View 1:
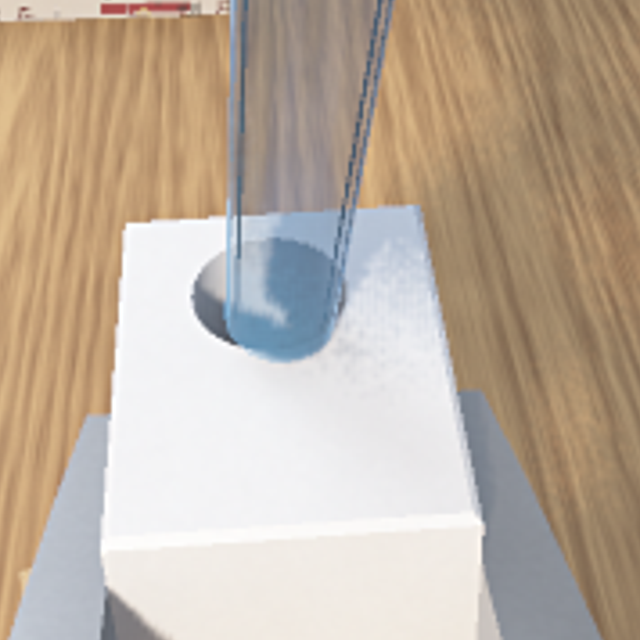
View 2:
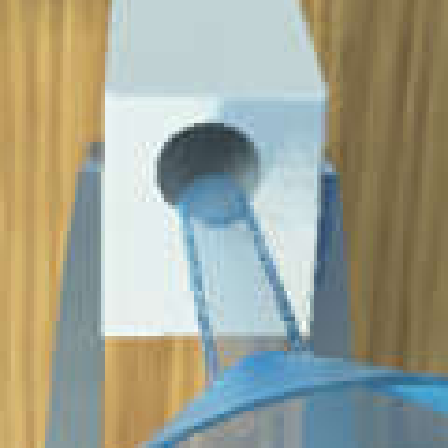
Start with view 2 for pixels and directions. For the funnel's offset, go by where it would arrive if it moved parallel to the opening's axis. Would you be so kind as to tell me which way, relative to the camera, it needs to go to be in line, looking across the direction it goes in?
Toward the camera
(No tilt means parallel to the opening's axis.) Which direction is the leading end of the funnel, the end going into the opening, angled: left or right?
left
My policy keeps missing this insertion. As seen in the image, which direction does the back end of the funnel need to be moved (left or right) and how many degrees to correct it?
Left, 5.4 degrees
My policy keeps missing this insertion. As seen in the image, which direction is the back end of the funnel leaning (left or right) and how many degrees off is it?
Right, 5.4 degrees
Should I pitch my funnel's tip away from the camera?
Yes.
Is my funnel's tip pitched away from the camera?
No.
